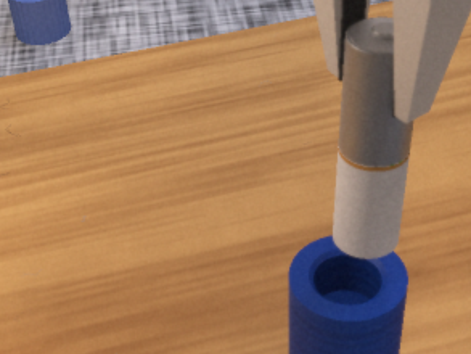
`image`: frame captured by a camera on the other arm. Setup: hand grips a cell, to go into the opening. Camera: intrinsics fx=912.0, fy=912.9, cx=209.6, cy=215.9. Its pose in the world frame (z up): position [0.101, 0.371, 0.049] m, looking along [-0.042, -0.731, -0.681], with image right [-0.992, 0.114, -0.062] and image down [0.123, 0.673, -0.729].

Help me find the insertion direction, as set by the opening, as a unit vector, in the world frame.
[0.00, 0.00, -1.00]
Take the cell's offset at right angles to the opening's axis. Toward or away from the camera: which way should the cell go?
Toward the camera
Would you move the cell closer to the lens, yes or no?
Yes
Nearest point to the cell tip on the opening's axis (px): [349, 246]
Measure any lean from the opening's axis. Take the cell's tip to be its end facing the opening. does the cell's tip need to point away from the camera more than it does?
yes
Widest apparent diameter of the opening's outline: 69 px
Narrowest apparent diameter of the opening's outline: 50 px
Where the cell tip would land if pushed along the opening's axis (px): [363, 267]
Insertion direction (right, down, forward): [0.06, 0.73, 0.68]
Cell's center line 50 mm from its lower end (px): [384, 34]
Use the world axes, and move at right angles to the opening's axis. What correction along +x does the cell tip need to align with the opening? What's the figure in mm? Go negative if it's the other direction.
4.0
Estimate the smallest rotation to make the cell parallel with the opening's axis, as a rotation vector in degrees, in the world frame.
[-2, 2, 0]
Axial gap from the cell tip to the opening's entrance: 9.2 mm
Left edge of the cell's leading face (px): [332, 235]
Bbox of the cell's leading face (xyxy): [332, 216, 398, 259]
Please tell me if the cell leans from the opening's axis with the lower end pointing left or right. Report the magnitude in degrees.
Left, 1 degree
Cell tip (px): [365, 237]
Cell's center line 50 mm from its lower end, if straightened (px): [380, 41]
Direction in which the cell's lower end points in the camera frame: [0.04, 0.76, 0.65]
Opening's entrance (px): [347, 275]
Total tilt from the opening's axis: 3 degrees
